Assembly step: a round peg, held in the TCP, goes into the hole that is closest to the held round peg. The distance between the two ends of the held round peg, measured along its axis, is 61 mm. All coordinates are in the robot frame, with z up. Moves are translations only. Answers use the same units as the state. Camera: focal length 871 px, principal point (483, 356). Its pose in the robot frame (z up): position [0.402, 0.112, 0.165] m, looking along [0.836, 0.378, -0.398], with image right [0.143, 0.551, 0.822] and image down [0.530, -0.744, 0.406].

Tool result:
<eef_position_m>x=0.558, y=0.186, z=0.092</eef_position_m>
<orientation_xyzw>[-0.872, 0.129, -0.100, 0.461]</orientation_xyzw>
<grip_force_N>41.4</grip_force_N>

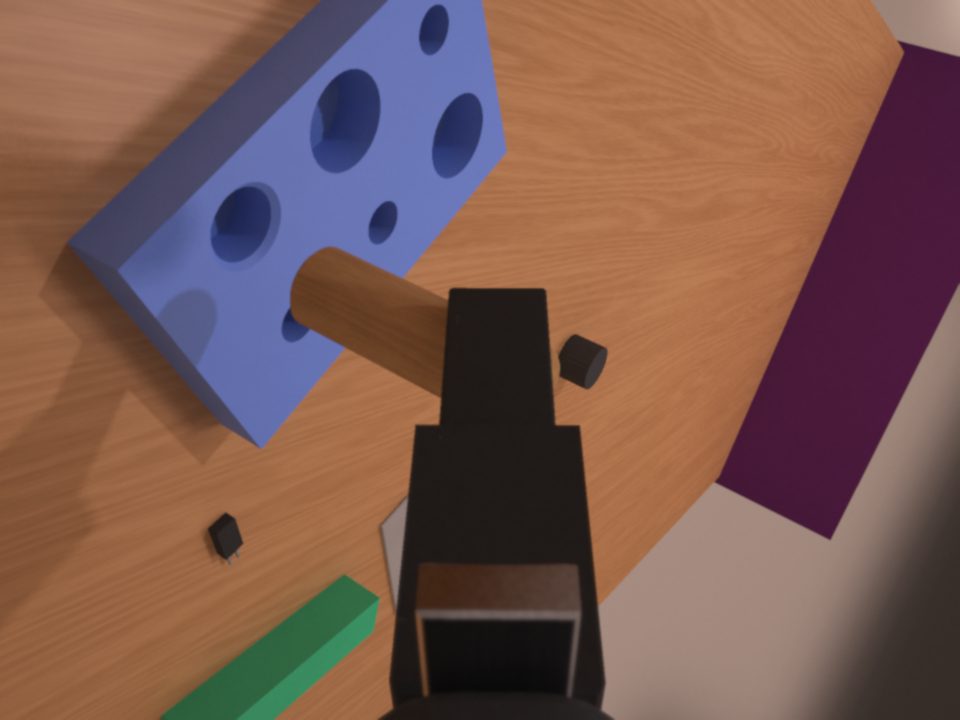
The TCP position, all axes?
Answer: x=0.558, y=0.186, z=0.092
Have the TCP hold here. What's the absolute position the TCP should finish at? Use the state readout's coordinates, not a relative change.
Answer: x=0.558, y=0.186, z=0.092
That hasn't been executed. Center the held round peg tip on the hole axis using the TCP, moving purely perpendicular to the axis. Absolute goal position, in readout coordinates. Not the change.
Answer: x=0.560, y=0.192, z=0.092
